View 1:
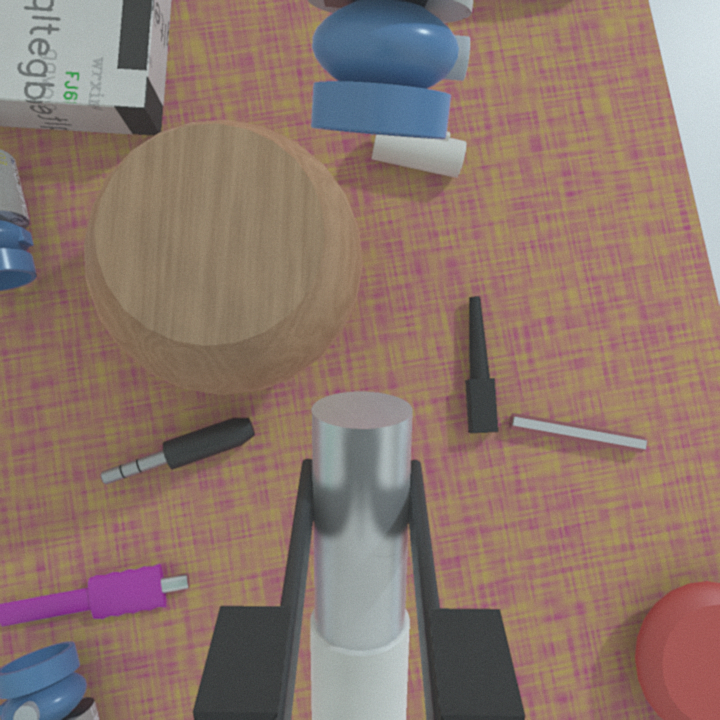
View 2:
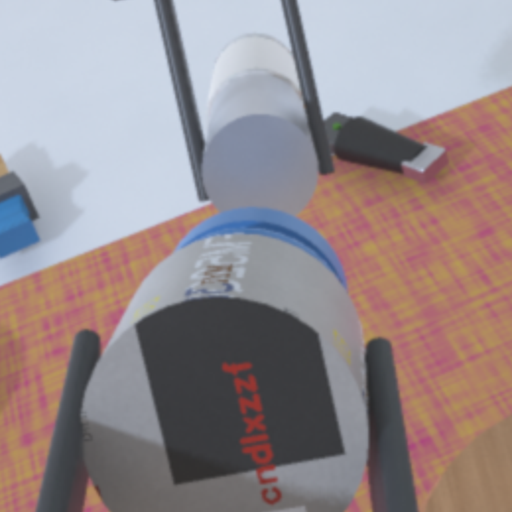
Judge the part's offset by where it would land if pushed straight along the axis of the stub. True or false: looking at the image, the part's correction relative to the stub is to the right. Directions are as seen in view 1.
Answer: False

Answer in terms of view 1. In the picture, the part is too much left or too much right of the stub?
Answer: Too much right

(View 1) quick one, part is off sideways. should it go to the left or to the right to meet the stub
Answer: to the left

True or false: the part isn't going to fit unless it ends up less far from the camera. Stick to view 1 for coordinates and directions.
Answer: True

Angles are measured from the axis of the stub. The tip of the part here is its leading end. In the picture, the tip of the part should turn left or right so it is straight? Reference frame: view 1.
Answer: right

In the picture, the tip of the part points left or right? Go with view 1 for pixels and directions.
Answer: left

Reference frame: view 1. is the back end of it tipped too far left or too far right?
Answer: right
